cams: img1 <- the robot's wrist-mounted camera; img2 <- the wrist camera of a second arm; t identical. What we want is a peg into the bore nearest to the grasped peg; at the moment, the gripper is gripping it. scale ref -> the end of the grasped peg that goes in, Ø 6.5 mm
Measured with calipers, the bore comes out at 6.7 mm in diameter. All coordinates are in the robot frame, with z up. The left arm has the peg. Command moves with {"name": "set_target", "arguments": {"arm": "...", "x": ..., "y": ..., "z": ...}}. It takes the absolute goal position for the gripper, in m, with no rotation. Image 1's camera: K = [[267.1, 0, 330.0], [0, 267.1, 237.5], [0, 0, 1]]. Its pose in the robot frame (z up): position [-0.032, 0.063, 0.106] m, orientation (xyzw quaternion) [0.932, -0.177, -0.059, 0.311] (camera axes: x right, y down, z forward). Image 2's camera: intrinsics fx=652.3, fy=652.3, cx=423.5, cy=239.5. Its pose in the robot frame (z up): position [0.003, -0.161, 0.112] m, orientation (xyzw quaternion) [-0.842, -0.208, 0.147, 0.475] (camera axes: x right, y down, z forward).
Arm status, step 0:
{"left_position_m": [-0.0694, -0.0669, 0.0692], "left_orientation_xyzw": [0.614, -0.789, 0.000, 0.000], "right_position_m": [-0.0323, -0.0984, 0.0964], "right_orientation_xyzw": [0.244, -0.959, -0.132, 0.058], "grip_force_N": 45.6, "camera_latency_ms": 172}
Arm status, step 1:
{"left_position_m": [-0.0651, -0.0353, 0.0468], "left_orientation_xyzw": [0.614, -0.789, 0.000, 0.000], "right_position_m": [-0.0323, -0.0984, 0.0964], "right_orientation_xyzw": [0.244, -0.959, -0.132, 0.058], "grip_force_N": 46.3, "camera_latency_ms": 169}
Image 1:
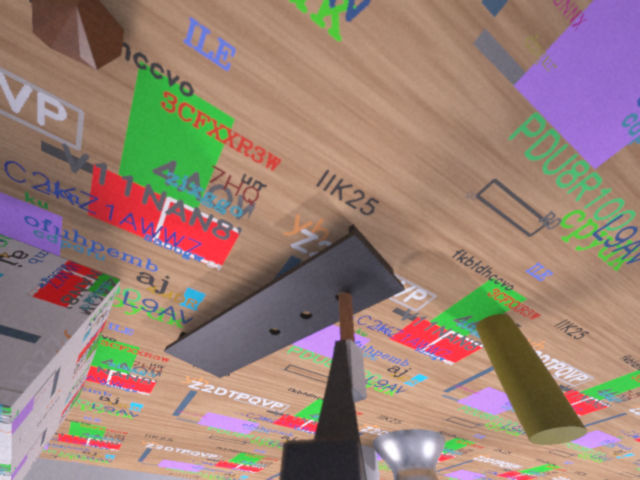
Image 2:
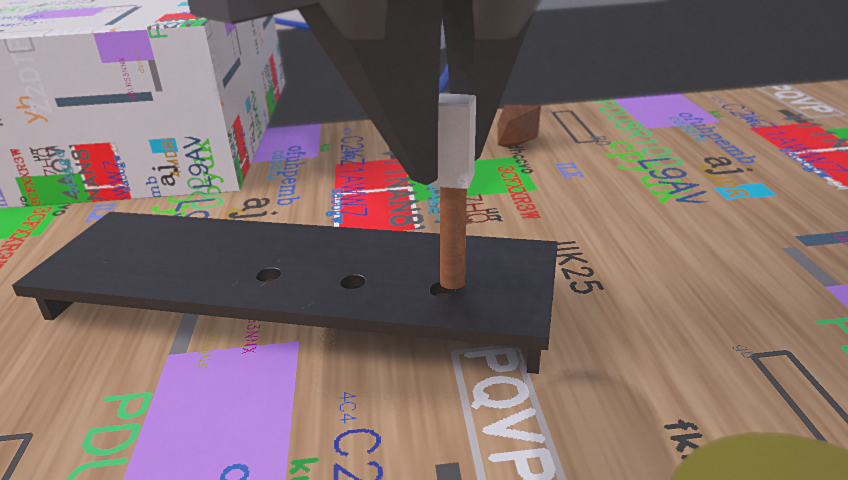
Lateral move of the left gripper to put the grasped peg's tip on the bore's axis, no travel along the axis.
{"name": "set_target", "arguments": {"arm": "left", "x": -0.0674, "y": -0.0367, "z": 0.0468}}

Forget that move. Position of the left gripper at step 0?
[-0.0694, -0.0669, 0.0692]

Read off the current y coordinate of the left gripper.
-0.0353

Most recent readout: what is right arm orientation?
[0.244, -0.959, -0.132, 0.058]
